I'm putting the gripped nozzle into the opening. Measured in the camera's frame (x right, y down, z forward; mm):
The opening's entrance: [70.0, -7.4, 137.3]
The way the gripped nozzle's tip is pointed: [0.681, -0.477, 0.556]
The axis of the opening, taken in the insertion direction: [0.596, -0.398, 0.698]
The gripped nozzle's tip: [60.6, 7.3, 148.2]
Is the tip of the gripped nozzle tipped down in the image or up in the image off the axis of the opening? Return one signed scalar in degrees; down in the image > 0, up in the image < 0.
-8
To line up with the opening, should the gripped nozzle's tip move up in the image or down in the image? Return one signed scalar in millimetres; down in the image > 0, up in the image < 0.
-18.1
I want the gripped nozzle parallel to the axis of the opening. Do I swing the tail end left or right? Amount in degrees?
Right, 7°
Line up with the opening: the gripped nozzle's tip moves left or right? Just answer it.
Right
